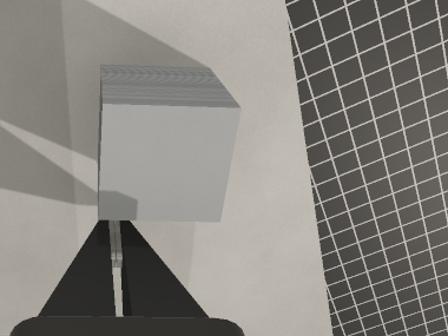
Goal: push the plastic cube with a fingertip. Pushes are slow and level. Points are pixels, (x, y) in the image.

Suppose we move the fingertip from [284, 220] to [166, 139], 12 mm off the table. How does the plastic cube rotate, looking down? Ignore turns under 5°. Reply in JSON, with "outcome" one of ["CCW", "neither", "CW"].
{"outcome": "CW"}
